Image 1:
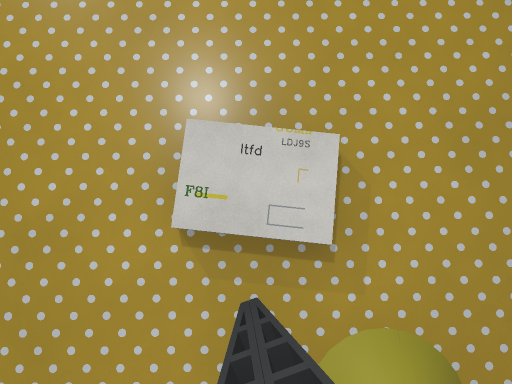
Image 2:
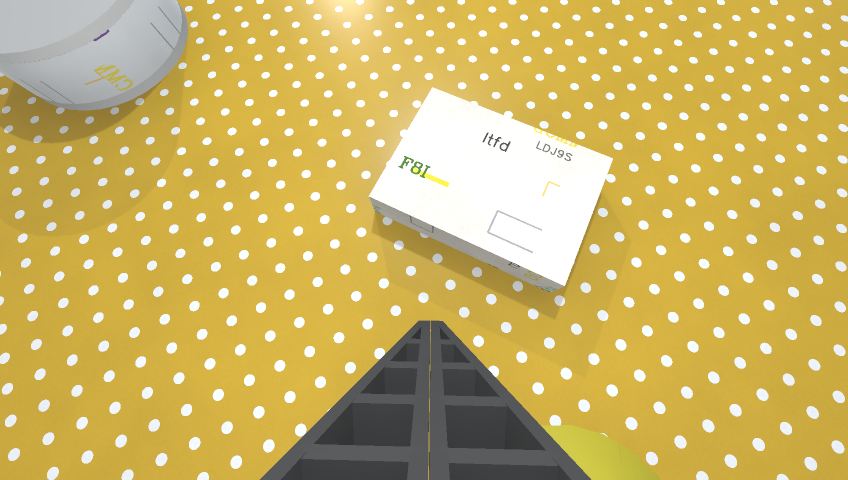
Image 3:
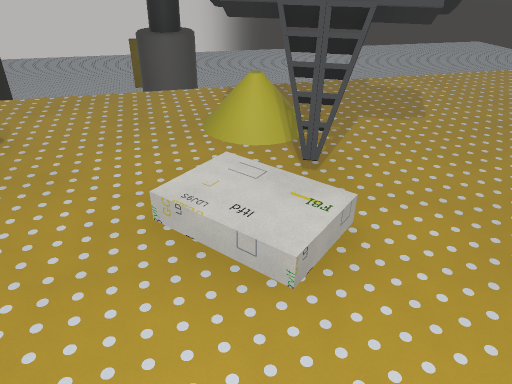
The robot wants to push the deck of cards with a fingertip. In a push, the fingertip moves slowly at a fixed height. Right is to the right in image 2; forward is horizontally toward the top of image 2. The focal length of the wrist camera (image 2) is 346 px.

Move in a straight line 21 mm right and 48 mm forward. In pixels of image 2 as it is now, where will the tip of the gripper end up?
(479, 211)

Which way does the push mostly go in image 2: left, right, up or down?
up

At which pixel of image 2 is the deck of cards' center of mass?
(488, 186)

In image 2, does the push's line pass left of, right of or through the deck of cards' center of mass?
Through it

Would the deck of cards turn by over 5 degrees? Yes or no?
No

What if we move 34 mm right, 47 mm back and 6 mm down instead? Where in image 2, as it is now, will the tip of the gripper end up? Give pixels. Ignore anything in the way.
(526, 471)

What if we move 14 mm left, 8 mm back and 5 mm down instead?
(393, 354)

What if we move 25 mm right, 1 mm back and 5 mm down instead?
(494, 334)
